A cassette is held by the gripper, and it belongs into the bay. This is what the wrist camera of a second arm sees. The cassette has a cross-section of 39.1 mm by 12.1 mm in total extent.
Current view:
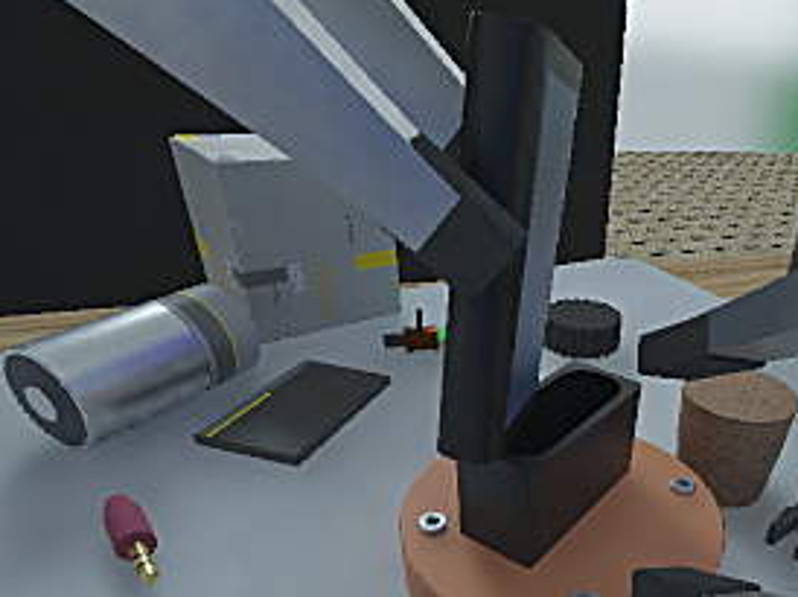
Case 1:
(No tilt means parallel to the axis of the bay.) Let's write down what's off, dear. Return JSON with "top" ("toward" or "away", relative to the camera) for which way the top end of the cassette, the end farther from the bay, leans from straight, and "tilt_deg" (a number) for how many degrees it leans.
{"top": "away", "tilt_deg": 9}
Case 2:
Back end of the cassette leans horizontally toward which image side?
Right
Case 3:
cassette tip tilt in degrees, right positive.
-6
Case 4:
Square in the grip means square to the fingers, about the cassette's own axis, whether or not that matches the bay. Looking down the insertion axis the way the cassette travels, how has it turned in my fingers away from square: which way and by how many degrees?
Clockwise, 7 degrees
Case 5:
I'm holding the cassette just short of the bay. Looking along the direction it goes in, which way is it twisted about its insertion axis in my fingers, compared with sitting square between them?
Clockwise
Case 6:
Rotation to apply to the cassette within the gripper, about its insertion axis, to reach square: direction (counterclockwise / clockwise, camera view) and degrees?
counterclockwise, 7°
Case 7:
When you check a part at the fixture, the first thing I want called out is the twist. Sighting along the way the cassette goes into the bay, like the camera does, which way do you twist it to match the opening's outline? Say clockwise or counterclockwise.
clockwise
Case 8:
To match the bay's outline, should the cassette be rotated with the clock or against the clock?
with
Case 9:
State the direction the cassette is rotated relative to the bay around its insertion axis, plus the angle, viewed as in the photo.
counterclockwise, 22°
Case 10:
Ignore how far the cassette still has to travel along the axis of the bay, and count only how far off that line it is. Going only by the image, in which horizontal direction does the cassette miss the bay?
Leftward
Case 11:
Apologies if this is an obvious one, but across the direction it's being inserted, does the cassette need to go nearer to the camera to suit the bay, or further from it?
further
